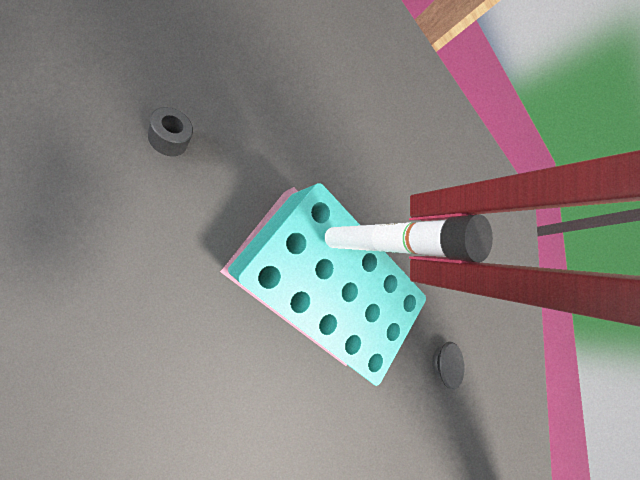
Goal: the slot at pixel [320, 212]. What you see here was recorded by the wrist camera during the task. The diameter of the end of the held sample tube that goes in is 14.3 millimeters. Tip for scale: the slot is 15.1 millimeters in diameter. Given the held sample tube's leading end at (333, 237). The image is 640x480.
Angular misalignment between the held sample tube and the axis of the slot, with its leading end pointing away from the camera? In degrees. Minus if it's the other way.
-1

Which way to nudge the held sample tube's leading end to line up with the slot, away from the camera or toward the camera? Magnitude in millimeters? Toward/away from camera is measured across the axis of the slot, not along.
toward, 4.5 mm

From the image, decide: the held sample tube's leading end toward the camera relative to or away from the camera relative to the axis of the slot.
away

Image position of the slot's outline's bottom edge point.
(321, 223)

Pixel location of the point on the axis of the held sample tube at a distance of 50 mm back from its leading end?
(382, 237)

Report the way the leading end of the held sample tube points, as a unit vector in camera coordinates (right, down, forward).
[-0.48, -0.01, 0.88]

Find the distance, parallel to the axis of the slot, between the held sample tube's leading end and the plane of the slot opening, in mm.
6.4 mm

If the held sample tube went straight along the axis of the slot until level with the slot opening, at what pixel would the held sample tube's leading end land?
(328, 237)

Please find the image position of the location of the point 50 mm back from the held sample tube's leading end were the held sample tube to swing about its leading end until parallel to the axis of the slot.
(380, 237)
